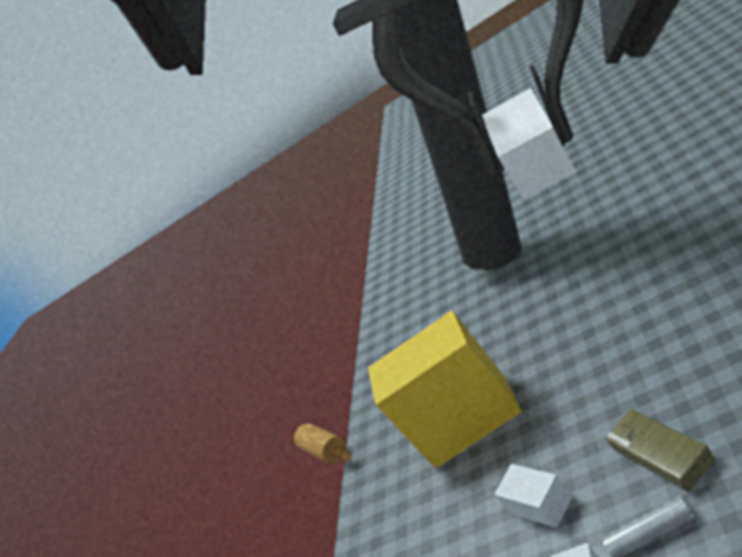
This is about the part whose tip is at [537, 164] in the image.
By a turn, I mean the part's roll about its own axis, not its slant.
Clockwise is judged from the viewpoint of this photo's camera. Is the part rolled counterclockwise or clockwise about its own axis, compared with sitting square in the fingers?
counterclockwise

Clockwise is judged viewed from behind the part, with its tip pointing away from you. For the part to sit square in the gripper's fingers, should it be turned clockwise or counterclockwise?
counterclockwise

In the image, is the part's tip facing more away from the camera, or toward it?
toward

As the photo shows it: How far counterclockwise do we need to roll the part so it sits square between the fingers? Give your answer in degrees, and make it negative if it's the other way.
-5
